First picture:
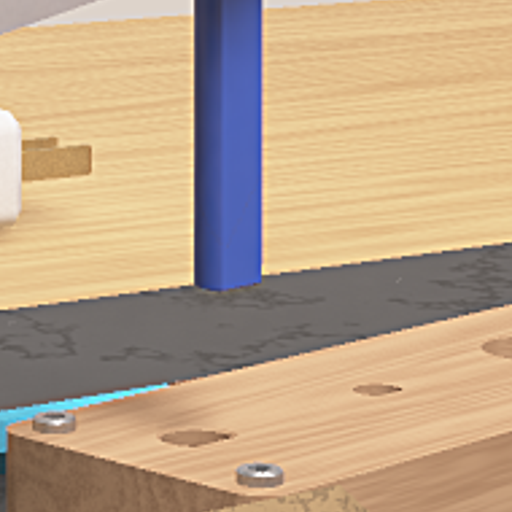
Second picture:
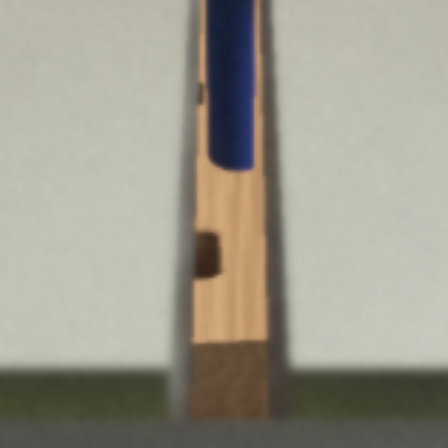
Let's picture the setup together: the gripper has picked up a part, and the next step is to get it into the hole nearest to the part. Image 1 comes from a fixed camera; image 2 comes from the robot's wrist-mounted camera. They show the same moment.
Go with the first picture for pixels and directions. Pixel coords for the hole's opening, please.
[197, 436]

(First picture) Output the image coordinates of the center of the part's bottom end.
[228, 285]

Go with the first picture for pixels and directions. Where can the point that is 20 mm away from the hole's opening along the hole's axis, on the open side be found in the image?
[199, 273]

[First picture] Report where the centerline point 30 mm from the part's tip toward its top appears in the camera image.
[228, 32]

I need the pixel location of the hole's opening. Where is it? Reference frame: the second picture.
[199, 252]

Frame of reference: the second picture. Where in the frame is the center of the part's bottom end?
[236, 152]

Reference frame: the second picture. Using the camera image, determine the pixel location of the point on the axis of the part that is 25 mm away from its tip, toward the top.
[237, 5]

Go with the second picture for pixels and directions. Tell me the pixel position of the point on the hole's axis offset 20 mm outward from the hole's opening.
[197, 147]

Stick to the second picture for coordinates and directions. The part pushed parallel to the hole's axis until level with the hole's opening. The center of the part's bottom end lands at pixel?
[236, 254]

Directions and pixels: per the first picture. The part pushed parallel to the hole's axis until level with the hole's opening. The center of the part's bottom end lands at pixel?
[226, 445]

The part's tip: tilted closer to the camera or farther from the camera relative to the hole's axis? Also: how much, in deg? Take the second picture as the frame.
farther, 1°

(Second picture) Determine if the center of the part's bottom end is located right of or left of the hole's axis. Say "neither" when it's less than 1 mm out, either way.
right

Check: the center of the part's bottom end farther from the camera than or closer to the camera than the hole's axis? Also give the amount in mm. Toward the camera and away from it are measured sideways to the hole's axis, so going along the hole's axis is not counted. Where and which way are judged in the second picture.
closer, 0.4 mm
